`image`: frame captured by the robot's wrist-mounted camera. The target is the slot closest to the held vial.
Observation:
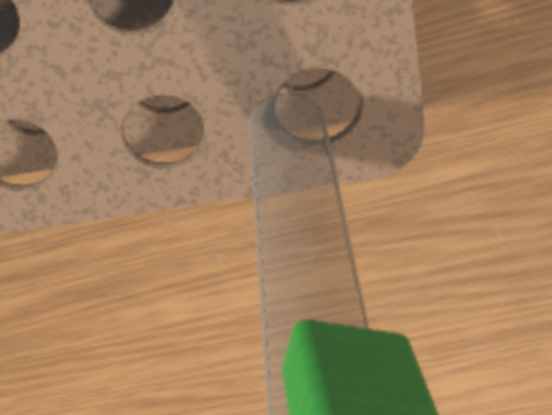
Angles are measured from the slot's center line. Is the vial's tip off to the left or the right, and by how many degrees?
The right, 3°
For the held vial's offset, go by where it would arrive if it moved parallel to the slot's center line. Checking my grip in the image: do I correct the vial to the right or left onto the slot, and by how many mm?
Right, 6.8 mm
